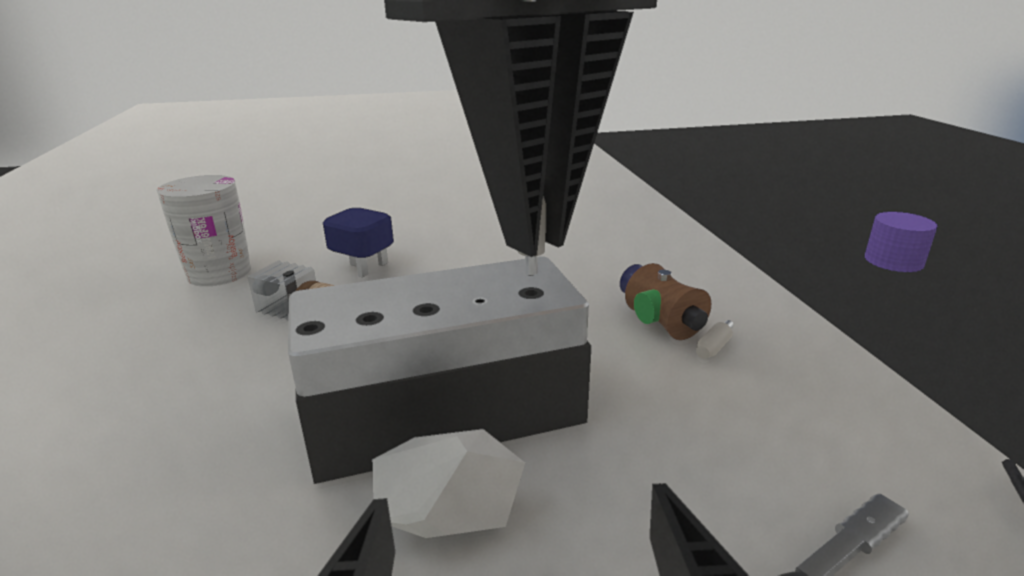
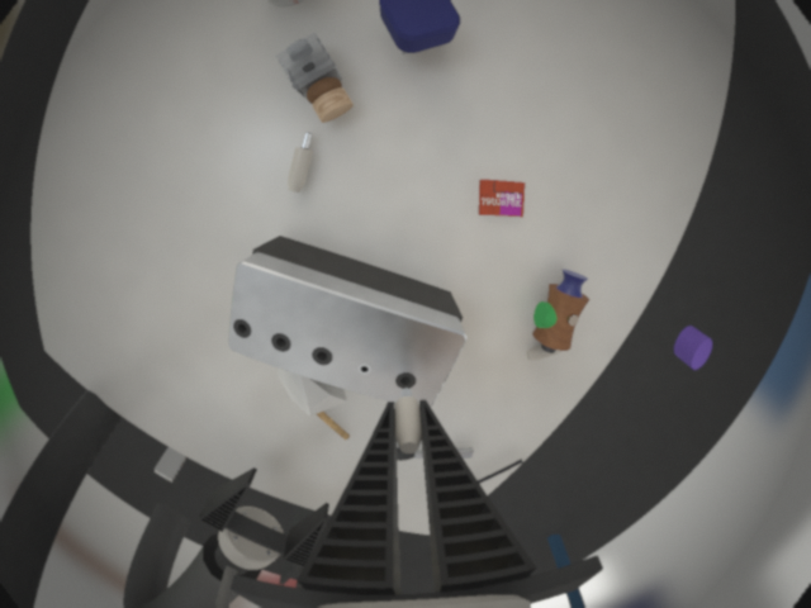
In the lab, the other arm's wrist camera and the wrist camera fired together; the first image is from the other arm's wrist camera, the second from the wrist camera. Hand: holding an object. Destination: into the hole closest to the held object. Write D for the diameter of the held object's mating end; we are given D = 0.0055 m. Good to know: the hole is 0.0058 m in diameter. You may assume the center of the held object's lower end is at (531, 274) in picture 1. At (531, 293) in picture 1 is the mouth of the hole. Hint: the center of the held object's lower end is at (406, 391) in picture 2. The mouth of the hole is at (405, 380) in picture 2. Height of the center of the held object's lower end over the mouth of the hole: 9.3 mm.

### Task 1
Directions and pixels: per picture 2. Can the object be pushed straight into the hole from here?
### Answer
Yes. It's lined up and straight, so push it straight in.
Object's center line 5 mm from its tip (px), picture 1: (531, 263)
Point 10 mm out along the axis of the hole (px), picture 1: (531, 272)
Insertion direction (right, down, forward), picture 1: [0.01, 0.89, 0.46]
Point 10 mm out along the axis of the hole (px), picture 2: (406, 392)
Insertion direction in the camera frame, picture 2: [-0.03, -0.38, 0.92]
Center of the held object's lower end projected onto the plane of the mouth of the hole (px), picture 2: (405, 380)
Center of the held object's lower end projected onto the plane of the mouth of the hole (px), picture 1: (531, 293)
